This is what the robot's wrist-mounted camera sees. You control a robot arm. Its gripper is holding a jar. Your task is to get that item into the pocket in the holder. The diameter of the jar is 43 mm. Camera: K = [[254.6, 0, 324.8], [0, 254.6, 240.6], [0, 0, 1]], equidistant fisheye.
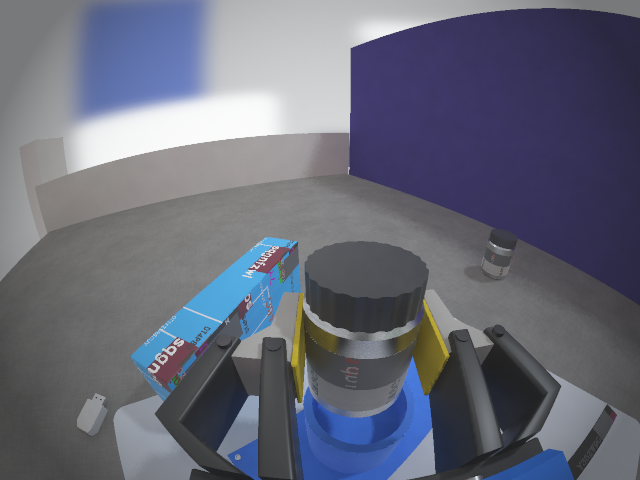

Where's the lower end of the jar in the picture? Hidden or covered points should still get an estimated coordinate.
(355,380)
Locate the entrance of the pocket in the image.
(360,401)
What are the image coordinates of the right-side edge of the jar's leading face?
(397,385)
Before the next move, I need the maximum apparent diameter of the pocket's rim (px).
95 px
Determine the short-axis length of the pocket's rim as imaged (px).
78 px
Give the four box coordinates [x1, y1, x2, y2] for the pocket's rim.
[312, 365, 406, 444]
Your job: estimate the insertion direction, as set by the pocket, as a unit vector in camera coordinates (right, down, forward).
[0.00, 0.90, 0.43]
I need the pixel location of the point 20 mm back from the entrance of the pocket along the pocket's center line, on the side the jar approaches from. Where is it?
(364,382)
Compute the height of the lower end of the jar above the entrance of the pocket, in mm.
22.0 mm
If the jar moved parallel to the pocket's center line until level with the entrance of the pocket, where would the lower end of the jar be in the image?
(351,402)
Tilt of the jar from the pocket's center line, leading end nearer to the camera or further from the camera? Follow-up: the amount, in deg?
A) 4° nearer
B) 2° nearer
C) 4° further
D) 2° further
A
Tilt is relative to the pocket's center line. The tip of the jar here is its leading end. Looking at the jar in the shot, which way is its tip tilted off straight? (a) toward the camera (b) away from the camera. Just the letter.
a
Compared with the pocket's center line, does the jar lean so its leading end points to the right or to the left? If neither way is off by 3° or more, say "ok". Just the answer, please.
ok
